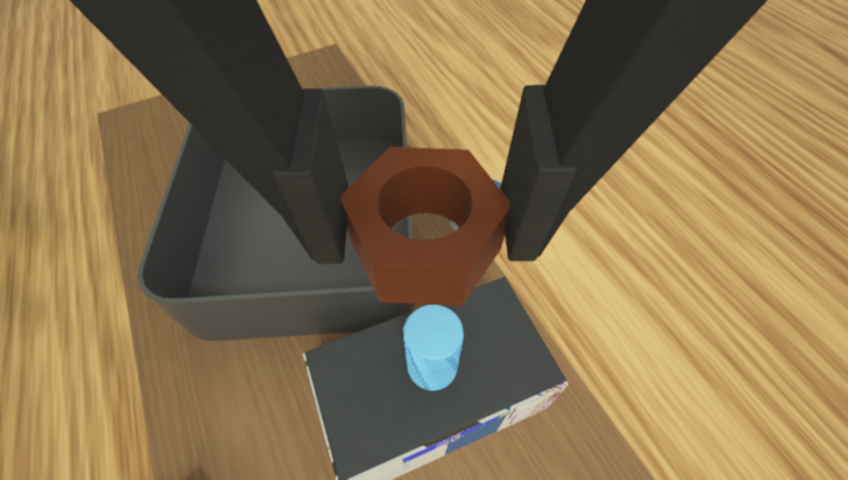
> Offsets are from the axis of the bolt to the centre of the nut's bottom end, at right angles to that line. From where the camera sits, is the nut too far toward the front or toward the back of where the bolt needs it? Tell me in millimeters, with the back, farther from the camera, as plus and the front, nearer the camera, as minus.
+3 mm
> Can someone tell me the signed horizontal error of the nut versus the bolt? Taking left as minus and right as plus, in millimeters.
-3 mm
